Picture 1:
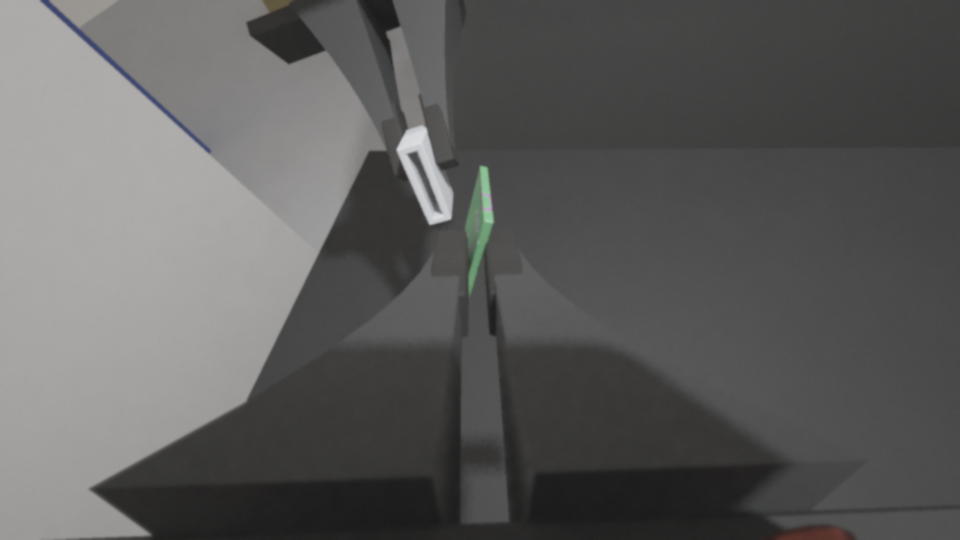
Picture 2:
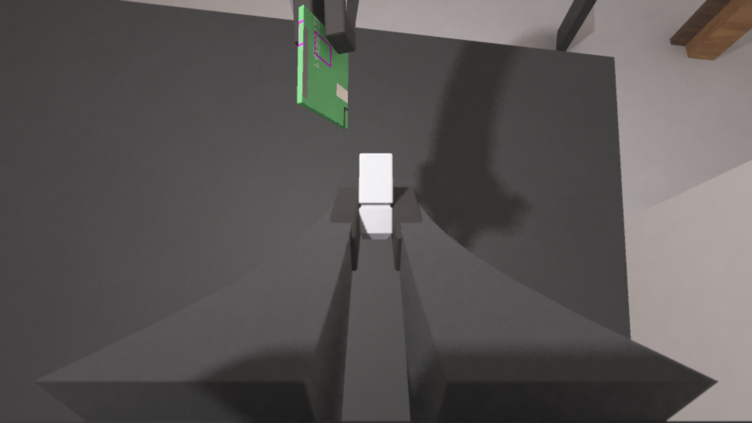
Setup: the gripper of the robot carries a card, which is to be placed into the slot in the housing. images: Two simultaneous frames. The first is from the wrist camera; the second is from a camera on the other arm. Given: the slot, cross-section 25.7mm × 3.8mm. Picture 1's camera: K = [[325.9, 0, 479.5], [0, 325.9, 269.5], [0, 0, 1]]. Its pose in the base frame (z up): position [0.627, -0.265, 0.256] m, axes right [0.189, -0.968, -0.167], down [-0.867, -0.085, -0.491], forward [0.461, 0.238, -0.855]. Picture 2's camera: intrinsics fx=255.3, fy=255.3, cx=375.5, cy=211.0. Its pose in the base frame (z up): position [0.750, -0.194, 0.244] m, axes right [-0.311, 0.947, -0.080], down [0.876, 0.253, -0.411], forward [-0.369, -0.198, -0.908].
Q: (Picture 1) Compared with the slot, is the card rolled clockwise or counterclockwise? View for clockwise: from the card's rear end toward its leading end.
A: Clockwise
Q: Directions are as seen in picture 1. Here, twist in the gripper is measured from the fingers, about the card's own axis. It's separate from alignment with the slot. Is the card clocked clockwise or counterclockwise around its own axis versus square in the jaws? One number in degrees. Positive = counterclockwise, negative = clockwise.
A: -15
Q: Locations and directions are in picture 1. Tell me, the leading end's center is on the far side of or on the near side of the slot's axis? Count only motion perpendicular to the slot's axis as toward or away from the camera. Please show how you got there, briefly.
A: Picture 1: leading end at (474, 202), slot at (425, 187)
Picture 2: leading end at (325, 117), slot at (375, 166)
Let g be the gap along the axis, d the offset away from picture 1's camera, and s the offset to the right in picture 1
s ≈ 17.1 mm
In picture 1 it looks 0.3 mm out along the axis: 0.43 g + 0.89 d - 0.14 s = 0.3
In picture 2 it looks 17.0 mm out along the axis: 0.97 g - 0.21 d - 0.1 s = 17.0
Solving: g = 18.1 mm, d = -5.7 mm
Answer: Near side
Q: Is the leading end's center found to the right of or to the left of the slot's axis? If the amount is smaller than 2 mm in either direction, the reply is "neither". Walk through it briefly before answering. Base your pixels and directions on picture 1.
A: Leading end at (474, 202), slot at (425, 187)
Gap along the axis ≈ 17.9 mm
Pushed straight in, it lands at (473, 179)
Its miss has a component of 47.1 px right
Scale that way ≈ 2.76 px/mm
Offset = 47.1 / 2.76 = 17.1 mm
Answer: Right
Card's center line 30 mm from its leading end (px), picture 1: (476, 258)
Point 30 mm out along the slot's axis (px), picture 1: (415, 230)
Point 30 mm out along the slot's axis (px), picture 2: (375, 80)
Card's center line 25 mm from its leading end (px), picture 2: (326, 49)
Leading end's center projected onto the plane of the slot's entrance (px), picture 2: (324, 167)
